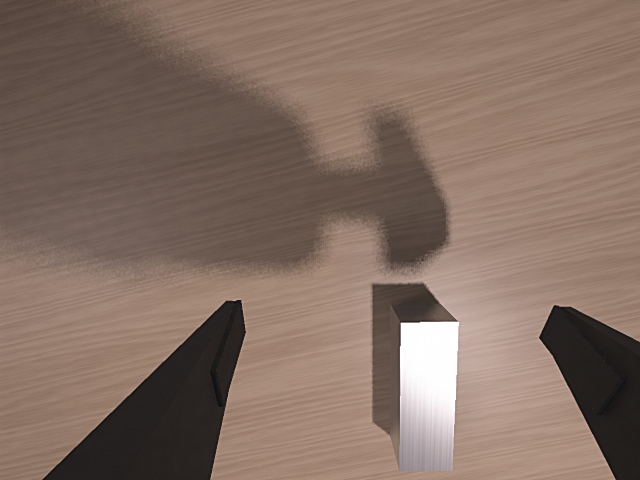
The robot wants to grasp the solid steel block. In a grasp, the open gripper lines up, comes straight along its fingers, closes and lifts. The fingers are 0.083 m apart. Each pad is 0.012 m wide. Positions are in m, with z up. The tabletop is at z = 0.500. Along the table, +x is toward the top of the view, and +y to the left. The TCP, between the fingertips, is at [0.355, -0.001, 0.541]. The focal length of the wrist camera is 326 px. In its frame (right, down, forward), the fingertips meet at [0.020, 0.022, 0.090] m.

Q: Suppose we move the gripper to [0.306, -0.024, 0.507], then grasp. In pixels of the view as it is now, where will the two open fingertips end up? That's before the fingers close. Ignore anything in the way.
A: [324, 397] and [532, 401]

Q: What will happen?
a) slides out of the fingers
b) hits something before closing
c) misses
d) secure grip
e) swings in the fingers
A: d

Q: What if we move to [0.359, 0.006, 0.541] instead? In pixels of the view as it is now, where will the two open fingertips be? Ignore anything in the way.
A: [219, 299] and [523, 305]
